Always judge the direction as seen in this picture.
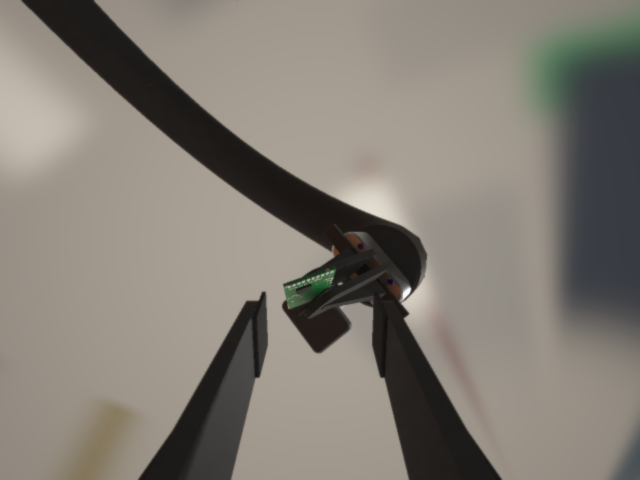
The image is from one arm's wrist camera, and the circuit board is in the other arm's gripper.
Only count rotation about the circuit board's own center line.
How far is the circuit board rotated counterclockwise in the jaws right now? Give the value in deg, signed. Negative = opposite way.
-17.5
